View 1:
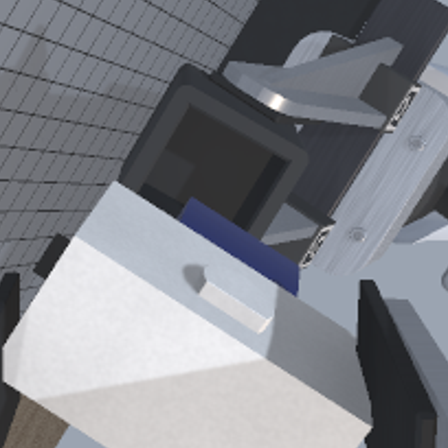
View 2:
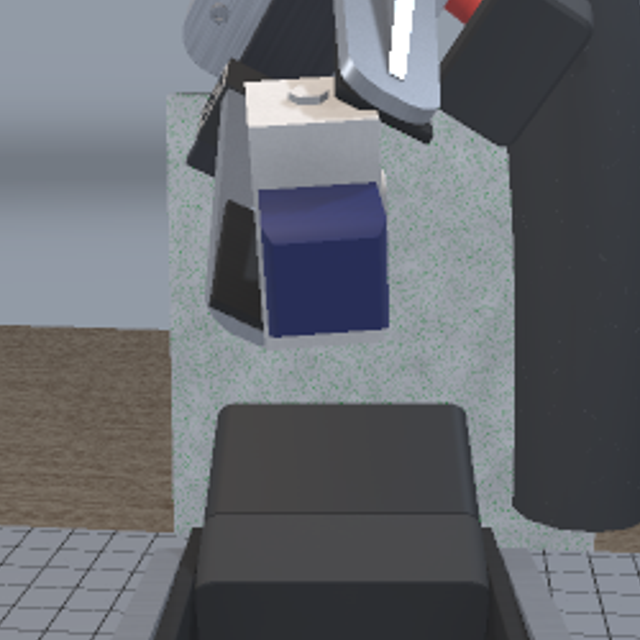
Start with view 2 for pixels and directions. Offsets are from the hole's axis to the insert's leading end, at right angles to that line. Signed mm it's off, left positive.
2.1 mm
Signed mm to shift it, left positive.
-2.1 mm
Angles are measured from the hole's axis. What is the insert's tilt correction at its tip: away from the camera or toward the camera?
The tip needs 5.4° away from the camera.
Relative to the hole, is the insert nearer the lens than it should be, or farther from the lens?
Nearer
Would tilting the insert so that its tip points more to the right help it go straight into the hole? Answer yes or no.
no
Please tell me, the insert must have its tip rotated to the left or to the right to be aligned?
To the left.
